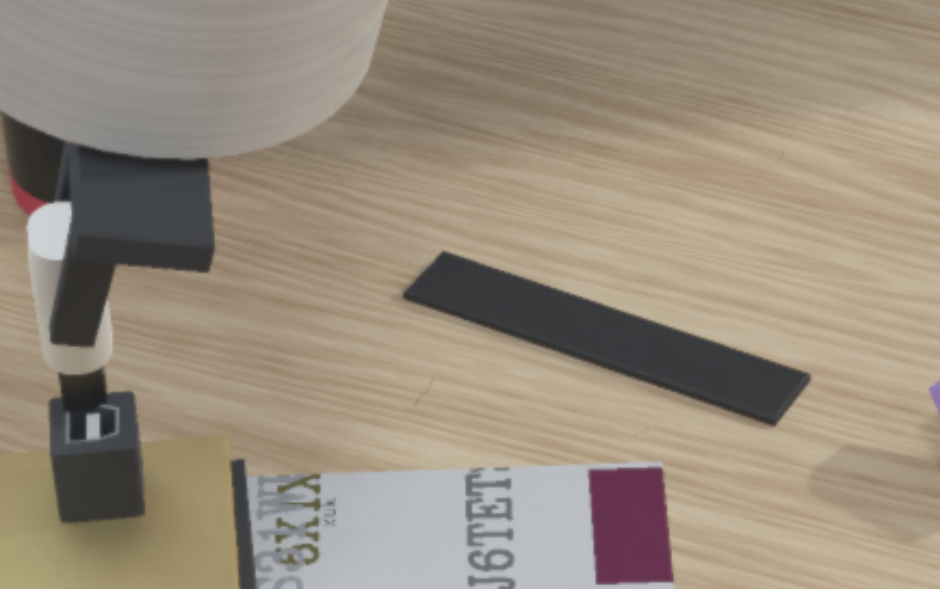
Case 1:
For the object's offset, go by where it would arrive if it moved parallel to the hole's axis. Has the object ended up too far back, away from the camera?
Yes
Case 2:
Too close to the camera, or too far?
Too far.
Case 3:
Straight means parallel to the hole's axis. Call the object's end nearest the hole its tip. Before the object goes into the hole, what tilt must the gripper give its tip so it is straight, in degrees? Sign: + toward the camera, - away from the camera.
+8°
